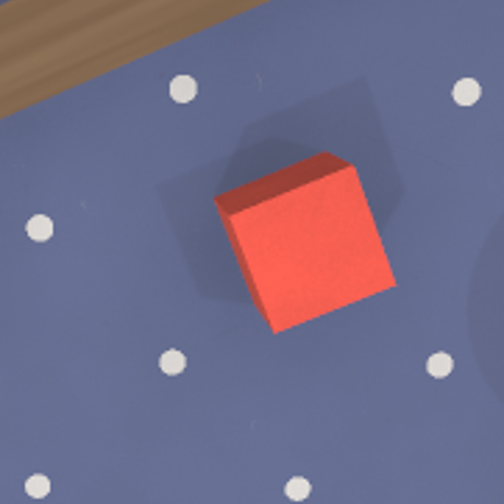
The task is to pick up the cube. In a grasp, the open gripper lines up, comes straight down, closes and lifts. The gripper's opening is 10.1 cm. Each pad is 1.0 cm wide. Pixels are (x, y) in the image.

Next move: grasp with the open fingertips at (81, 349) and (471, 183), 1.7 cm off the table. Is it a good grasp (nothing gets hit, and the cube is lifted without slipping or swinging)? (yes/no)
yes
